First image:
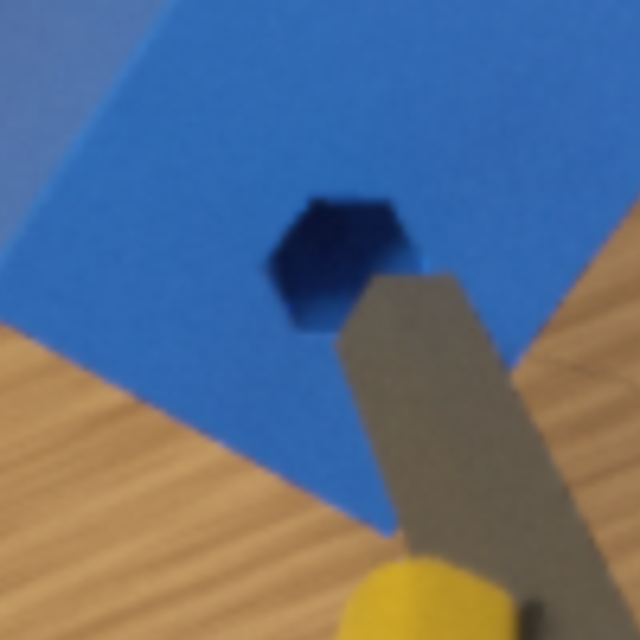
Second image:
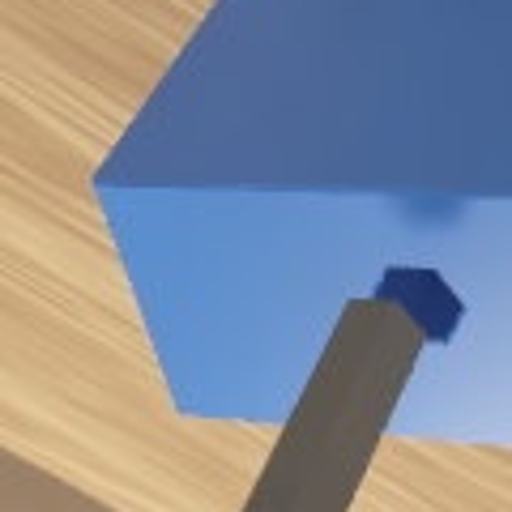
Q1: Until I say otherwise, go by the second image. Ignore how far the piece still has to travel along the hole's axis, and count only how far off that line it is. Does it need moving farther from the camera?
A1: Yes.
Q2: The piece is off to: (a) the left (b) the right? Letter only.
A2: a
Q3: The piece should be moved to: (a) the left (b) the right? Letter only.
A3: b
